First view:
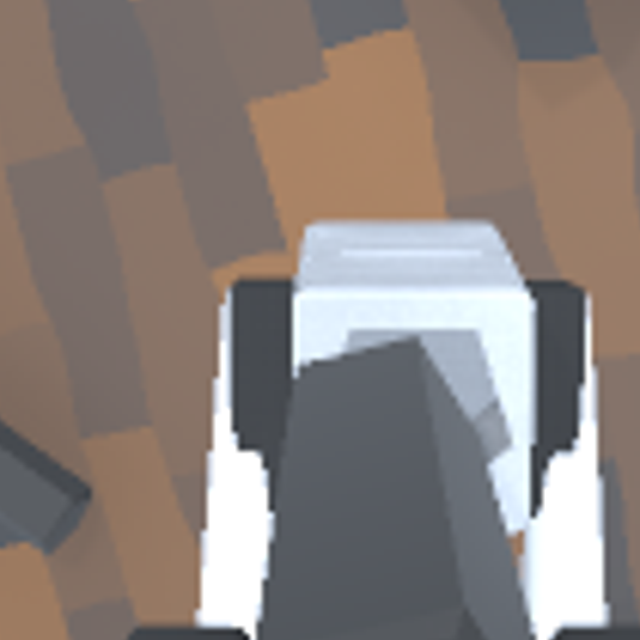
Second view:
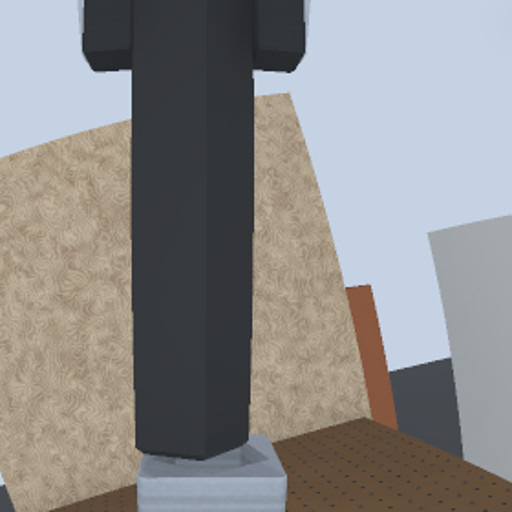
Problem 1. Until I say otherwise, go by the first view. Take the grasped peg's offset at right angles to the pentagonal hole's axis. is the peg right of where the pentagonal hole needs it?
no
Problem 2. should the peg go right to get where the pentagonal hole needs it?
yes
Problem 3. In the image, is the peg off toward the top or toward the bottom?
Bottom
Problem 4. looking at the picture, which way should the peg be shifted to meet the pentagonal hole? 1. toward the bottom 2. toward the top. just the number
2
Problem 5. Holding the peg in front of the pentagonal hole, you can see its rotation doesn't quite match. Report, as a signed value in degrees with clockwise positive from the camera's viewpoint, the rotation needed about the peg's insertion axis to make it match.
+14 degrees
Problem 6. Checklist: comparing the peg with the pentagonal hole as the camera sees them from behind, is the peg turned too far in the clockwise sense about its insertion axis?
No
